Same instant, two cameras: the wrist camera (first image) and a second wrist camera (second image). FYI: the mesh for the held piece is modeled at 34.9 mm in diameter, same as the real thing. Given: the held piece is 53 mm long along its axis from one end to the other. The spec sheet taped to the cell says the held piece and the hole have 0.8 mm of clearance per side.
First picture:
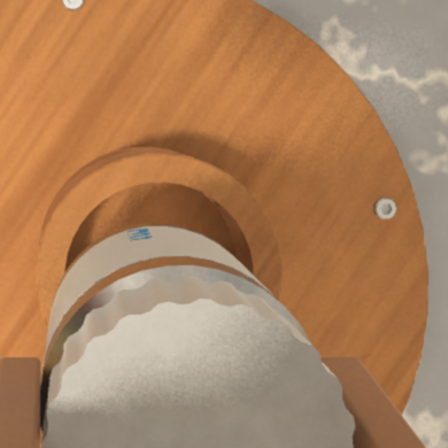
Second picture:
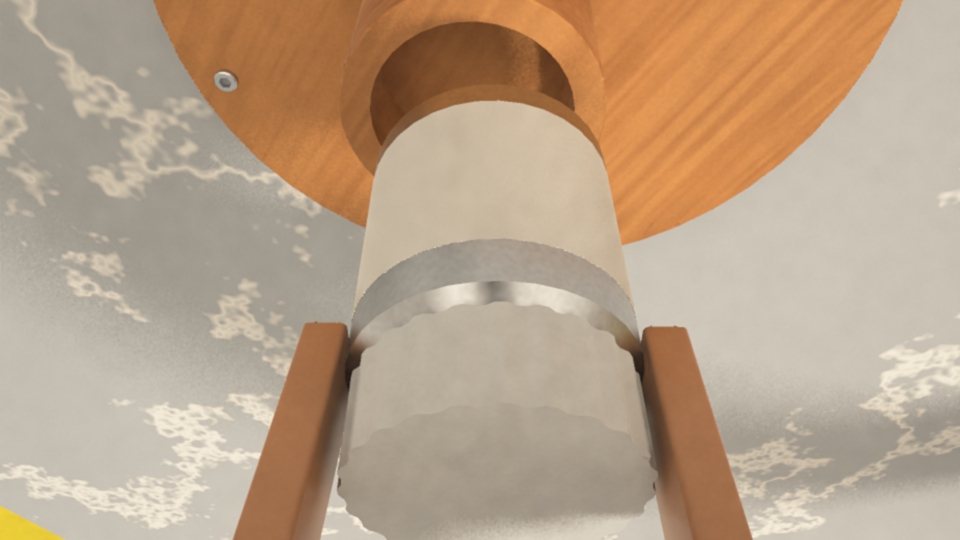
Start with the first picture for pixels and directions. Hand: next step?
Move the held piece 3 mm right and 4 mm up in the image. Then push it straight in.
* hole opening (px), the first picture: [159, 276]
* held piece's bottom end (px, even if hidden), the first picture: [154, 324]
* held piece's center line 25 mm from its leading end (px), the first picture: [170, 371]
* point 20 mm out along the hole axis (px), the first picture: [173, 299]
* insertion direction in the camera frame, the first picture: [0.00, -0.03, 1.00]
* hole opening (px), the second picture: [472, 117]
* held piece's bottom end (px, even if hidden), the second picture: [490, 176]
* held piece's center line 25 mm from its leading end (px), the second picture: [492, 296]
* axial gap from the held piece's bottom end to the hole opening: 22 mm
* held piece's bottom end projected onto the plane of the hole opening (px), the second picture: [491, 98]
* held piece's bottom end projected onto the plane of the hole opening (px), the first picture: [141, 296]
